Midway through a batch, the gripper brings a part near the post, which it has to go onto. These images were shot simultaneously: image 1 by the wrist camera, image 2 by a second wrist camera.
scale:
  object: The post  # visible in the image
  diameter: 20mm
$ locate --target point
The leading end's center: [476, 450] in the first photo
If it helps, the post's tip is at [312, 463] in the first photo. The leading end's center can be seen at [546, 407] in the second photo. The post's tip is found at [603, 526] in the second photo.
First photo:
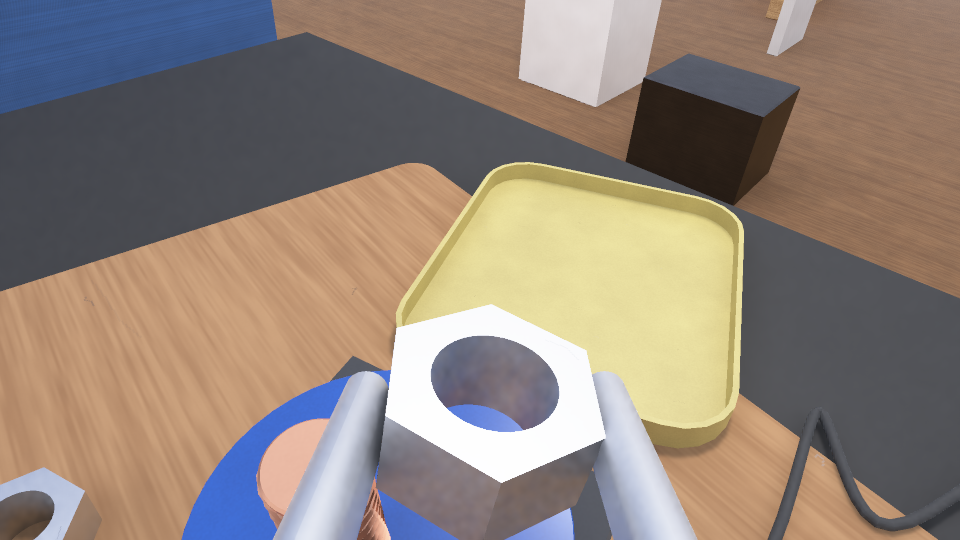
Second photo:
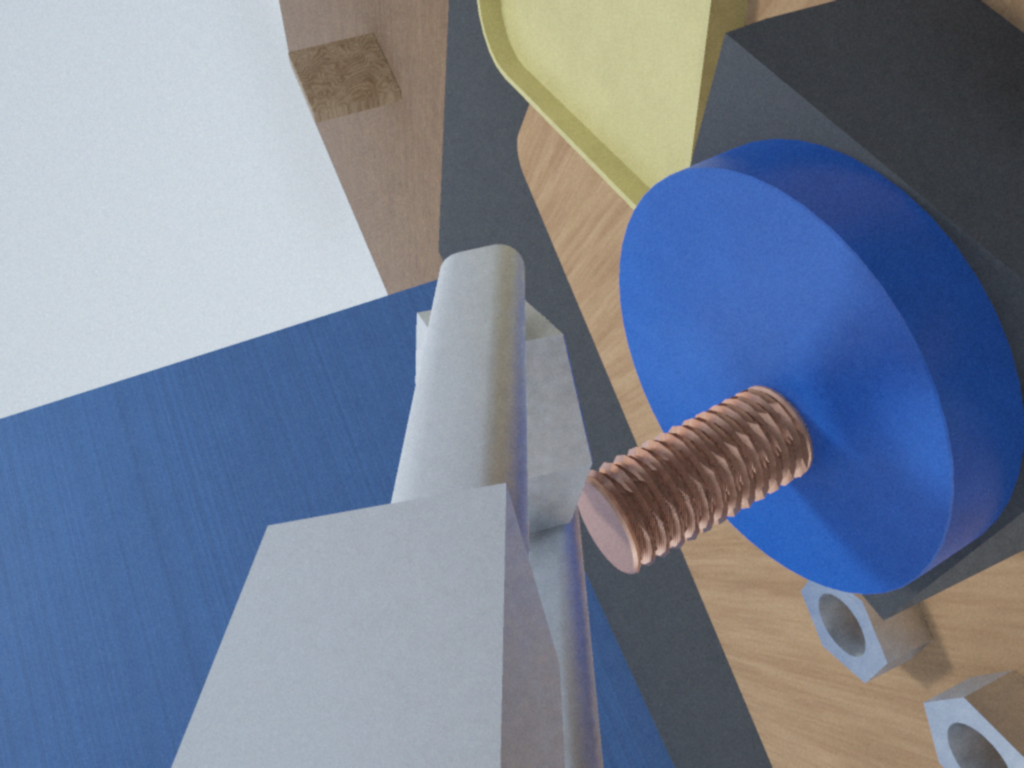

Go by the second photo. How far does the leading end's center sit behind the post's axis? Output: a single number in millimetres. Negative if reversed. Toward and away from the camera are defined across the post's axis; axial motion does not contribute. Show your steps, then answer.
The second photo: leading end at [546, 407], post at [603, 526]
The first photo: leading end at [476, 450], post at [312, 463]
Let g be the gap along the axis, d the offset away from the second photo's camera, and s the offset downward in the second photo
s ≈ -22.0 mm
In the second photo it looks -1.4 mm out along the axis: 0.95 g + 0.32 d + 0.02 s = -1.4
In the first photo it looks -9.0 mm out along the axis: 0.53 g + 0.83 d - 0.16 s = -9.0
Solving: g = 5.2 mm, d = -18.4 mm
Answer: -18.4
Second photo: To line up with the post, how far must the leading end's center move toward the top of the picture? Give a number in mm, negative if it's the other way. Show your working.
Leading end at [546, 407], post at [603, 526]
Gap along the axis ≈ 5.4 mm
Pushed straight on, it lands at [574, 393]
Its miss has a component of 131.0 px toward the top of the picture
Scale that way ≈ 5.95 px/mm
Offset = 131.0 / 5.95 = 22.0 mm
Answer: -22.0
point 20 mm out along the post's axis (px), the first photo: [288, 397]
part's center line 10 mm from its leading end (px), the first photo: [487, 410]
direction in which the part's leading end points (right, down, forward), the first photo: [-0.18, 0.80, 0.58]
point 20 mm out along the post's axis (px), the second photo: [506, 580]
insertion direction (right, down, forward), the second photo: [0.86, -0.41, 0.30]
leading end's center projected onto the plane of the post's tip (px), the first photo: [476, 466]
